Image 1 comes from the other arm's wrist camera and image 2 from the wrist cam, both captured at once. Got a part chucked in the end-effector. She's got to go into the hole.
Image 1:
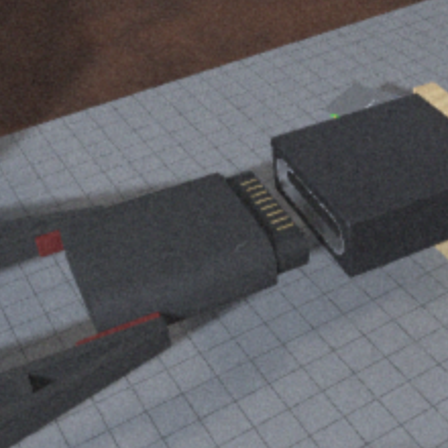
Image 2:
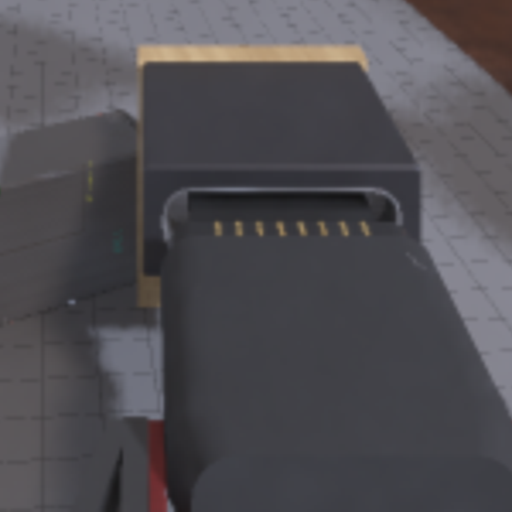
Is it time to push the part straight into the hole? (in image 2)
Yes. It's lined up and straight, so push it straight in.
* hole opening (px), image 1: (308, 204)
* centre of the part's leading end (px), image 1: (277, 214)
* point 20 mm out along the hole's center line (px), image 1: (221, 234)
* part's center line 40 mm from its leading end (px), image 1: (91, 279)
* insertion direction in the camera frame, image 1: [0.89, -0.28, 0.37]
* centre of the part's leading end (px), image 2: (289, 251)
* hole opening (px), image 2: (281, 222)
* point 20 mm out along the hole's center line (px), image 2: (304, 312)
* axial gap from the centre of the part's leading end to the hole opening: 0.0071 m
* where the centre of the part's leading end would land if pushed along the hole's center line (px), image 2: (281, 222)
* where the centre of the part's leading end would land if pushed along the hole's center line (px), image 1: (308, 204)
